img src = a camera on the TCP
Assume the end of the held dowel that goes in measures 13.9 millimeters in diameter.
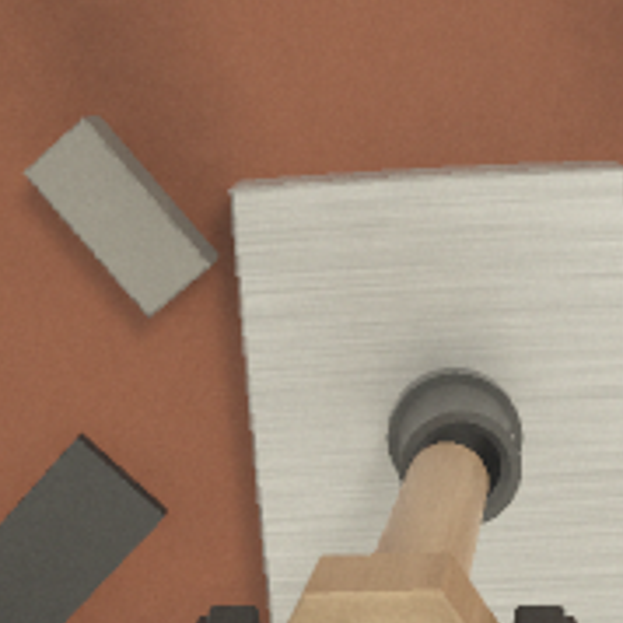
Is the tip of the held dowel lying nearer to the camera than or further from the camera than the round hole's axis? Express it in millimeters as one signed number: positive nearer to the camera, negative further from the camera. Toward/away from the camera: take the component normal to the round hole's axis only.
0.5
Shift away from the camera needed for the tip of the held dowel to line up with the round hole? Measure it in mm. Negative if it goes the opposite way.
0.5
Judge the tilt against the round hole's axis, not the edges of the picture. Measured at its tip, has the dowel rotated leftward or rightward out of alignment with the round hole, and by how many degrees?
Rightward, 7°
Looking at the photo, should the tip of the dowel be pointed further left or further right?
It should be pointed further left.
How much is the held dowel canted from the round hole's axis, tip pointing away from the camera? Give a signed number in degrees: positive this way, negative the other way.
2
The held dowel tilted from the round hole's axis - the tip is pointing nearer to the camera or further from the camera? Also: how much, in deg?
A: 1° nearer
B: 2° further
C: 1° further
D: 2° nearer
B
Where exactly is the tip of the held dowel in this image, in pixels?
(447, 482)
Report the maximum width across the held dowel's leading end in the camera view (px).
82 px
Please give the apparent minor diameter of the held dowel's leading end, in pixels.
77 px
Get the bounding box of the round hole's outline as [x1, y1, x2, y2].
[419, 430, 501, 509]
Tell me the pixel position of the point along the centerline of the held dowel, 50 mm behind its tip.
(414, 588)
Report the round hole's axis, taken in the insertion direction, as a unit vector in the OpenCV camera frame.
[0.00, -0.36, 0.93]
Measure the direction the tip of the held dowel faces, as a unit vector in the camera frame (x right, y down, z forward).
[0.13, -0.34, 0.93]
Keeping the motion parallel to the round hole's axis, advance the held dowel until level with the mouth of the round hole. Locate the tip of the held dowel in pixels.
(445, 470)
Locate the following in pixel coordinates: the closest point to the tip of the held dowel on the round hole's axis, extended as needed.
(462, 482)
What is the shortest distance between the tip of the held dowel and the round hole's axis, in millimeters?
2.6 mm
